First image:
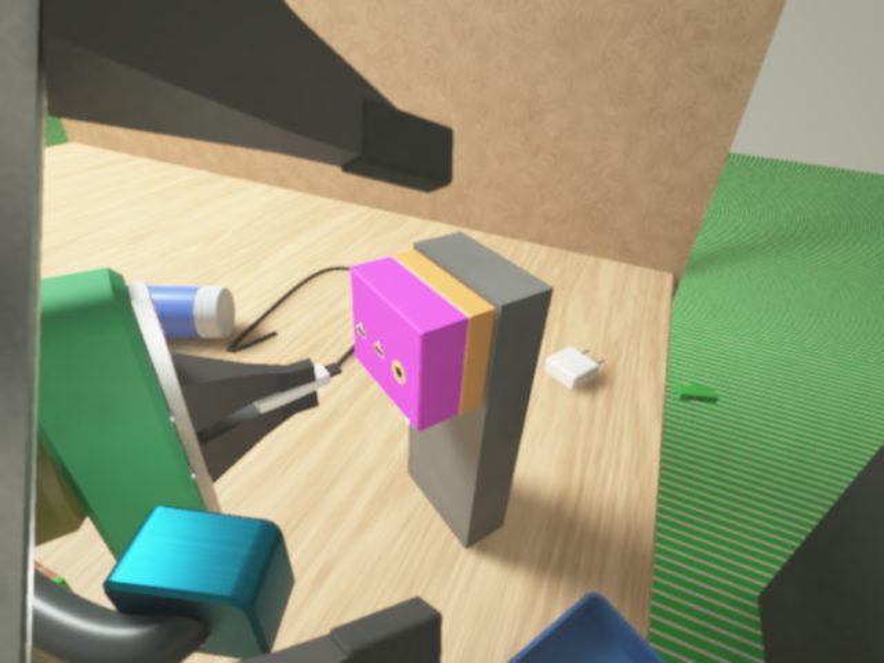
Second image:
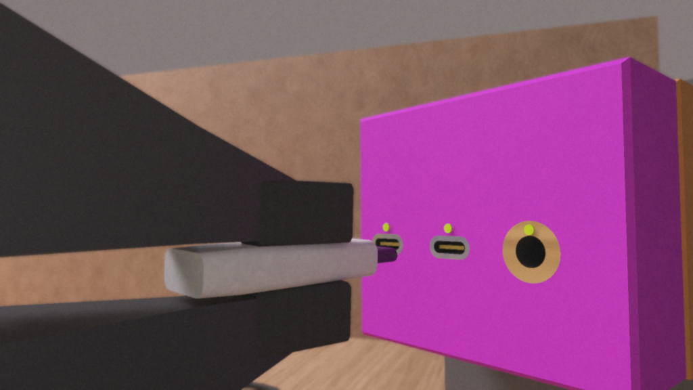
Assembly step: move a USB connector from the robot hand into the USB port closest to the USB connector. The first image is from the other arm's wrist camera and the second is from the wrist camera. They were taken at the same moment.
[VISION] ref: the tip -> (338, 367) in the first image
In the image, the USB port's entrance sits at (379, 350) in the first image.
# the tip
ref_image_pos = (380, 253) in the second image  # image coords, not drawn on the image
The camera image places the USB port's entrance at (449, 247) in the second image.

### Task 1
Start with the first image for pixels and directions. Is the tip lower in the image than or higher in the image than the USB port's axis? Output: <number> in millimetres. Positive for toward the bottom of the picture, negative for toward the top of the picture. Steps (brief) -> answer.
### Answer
Tip at (338, 367), USB port at (379, 350)
Gap along the axis ≈ 22.6 mm
Pushed straight in, it lands at (380, 352)
Its miss has a component of 2.4 px toward the bottom of the picture
Scale that way ≈ 2.03 px/mm
Offset = 2.4 / 2.03 = 1.2 mm
Answer: 1.2
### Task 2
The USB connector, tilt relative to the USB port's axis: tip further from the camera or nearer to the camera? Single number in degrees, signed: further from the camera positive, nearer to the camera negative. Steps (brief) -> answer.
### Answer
If it were straight, the USB connector would be seen about 73° from end-on
It's seen about 69° from end-on
Its tail end leans 73 - 69 = 4° nearer to the camera, so its tip points further from the camera
Answer: 4
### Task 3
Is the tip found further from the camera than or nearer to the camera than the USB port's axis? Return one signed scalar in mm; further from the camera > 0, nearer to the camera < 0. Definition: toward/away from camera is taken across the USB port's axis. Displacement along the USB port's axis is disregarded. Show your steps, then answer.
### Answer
The first image: tip at (338, 367), USB port at (379, 350)
The second image: tip at (380, 253), USB port at (449, 247)
Let g be the gap along the axis, d the offset away from the first image's camera, and s the offset downward in the first image
s ≈ 1.2 mm
In the first image it looks 20.5 mm out along the axis: 0.93 g + 0.37 d = 20.5
In the second image it looks 0.2 mm across the axis (down is positive): 0.57 d + 0.82 s = 0.2
Solving: g = 22.6 mm, d = -1.4 mm
Answer: -1.4
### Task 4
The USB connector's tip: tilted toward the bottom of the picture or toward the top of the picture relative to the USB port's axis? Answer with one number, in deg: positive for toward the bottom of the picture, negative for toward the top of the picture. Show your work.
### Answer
Tip at (338, 367)
30 mm back along its center line: (277, 393)
If it were straight, that would be at (274, 389)
The difference has a component of 4.8 px toward the bottom of the picture
At about 2.29 px/mm, that's 4.8 / 2.29 = 2.1 mm
Its tail end leans asin(2.1 / 30) = 4° that way, so its tip points toward the top of the picture
Answer: -4
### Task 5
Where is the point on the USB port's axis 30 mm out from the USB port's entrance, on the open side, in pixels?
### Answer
(321, 370)
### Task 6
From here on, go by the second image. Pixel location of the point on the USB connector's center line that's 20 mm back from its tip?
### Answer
(299, 261)
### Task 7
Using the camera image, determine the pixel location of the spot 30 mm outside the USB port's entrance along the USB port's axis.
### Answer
(344, 254)
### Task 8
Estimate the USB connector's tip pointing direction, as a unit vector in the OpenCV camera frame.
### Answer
[0.69, 0.02, 0.72]
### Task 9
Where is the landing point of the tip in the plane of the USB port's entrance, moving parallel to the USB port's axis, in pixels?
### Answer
(455, 247)
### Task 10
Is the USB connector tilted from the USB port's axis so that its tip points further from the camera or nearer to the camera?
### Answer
further
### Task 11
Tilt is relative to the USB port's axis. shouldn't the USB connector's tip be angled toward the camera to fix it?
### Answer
yes
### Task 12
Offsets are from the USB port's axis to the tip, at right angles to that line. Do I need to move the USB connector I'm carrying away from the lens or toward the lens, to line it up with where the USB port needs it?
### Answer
I need to move it away from the lens.
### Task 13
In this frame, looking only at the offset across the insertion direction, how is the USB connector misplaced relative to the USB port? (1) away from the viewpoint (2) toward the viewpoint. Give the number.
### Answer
2
